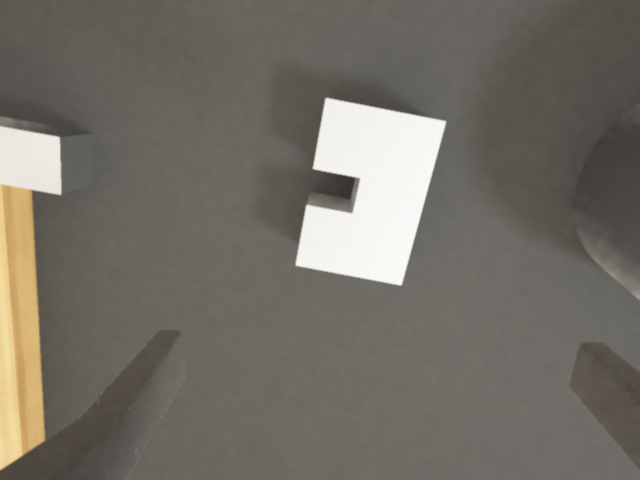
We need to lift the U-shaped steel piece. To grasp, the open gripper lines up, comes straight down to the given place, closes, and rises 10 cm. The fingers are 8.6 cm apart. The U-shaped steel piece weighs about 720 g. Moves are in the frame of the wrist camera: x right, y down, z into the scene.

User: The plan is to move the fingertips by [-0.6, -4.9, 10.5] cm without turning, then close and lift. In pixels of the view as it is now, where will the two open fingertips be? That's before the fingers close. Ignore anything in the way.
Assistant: [244, 192] and [424, 195]

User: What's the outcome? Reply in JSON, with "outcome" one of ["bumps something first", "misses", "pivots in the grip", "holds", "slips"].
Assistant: {"outcome": "holds"}
